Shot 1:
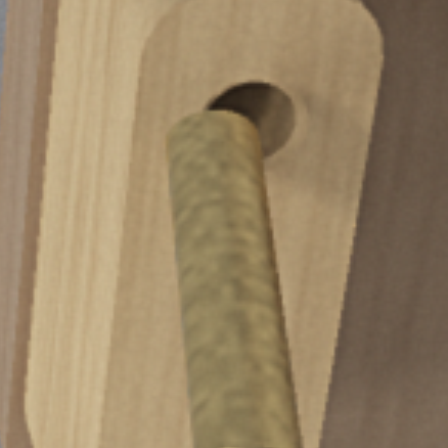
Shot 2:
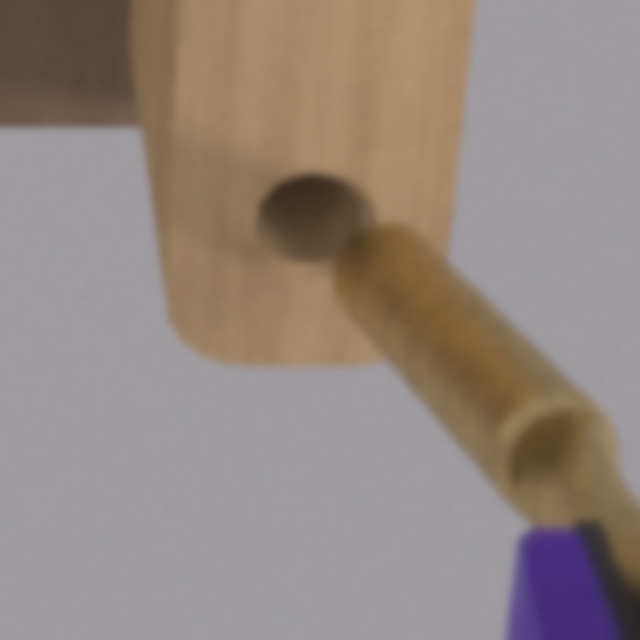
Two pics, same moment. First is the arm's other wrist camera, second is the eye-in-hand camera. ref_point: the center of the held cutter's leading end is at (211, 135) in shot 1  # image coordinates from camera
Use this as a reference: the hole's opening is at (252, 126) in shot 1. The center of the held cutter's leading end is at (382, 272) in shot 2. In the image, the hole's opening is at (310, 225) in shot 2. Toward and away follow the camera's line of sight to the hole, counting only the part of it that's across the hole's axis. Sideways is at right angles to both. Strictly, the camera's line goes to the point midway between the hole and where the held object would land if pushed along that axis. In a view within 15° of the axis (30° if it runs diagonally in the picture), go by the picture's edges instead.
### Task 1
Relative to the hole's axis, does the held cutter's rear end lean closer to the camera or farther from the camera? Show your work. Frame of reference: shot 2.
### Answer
Leading end at (382, 272)
30 mm back along its center line: (539, 439)
If it were straight, that would be at (470, 589)
The difference has a component of 109.3 px closer to the camera
At about 13.41 px/mm, that's 109.3 / 13.41 = 8.2 mm
Its rear end leans asin(8.2 / 30) = 16° that way, so its leading end points farther from the camera
So: Closer
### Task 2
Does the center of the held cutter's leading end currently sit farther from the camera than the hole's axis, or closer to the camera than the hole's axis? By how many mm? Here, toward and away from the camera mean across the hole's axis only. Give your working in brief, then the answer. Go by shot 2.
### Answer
Shot 2: leading end at (382, 272), hole at (310, 225)
Shot 1: leading end at (211, 135), hole at (252, 126)
Let g be the gap along the axis, d the offset away from shot 2's camera, and s the offset to the right in shot 2
s ≈ 4.0 mm
In shot 2 it looks 4.1 mm out along the axis: 0.6 g + 0.8 d - 0.02 s = 4.1
In shot 1 it looks -0.9 mm out along the axis: 0.54 g - 0.81 d - 0.23 s = -0.9
Solving: g = 3.7 mm, d = 2.4 mm
So: 2.4 mm farther
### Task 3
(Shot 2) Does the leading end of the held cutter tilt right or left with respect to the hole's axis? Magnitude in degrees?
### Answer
11 degrees left
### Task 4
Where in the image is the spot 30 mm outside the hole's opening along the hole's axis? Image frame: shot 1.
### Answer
(367, 332)
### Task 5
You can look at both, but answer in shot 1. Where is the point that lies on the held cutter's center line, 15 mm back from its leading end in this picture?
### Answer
(227, 279)
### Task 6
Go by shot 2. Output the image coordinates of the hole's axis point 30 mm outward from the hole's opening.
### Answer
(383, 527)
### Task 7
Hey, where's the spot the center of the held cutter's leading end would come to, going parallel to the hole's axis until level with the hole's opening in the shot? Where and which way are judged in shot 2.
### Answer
(373, 239)
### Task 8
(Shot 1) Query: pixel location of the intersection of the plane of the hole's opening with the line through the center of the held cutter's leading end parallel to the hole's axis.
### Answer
(200, 114)
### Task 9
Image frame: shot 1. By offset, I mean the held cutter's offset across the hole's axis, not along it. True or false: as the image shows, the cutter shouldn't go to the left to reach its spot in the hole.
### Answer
True
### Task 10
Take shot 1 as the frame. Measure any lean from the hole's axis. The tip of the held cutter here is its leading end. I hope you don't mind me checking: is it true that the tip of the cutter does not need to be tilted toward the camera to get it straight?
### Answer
Yes
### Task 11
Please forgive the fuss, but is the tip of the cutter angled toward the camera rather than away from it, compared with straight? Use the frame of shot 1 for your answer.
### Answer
Yes
